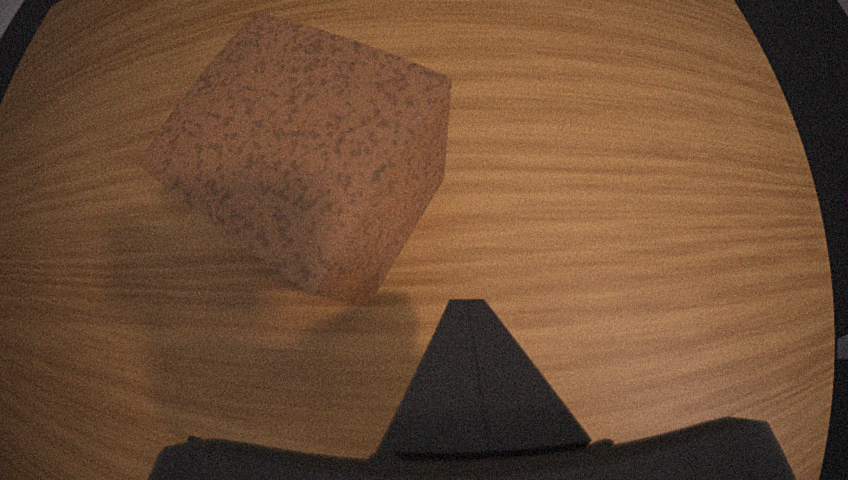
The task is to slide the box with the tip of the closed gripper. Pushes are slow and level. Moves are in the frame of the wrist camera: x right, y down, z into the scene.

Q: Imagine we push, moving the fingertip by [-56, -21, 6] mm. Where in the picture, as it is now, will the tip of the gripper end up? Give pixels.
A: [291, 243]

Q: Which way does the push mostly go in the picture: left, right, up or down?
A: left

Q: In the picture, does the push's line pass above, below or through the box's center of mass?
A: Below it

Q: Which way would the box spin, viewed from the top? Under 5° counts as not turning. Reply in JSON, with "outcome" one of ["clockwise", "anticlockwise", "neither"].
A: {"outcome": "clockwise"}

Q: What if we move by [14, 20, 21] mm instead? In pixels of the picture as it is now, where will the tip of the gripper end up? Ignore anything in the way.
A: [496, 353]

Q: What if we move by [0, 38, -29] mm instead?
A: [472, 477]

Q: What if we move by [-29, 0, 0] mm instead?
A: [369, 313]

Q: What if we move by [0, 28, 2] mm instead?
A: [462, 396]

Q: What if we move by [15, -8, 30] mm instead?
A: [494, 278]

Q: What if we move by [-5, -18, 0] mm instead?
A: [449, 253]

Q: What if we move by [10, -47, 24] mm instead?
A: [485, 171]

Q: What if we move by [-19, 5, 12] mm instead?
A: [405, 320]
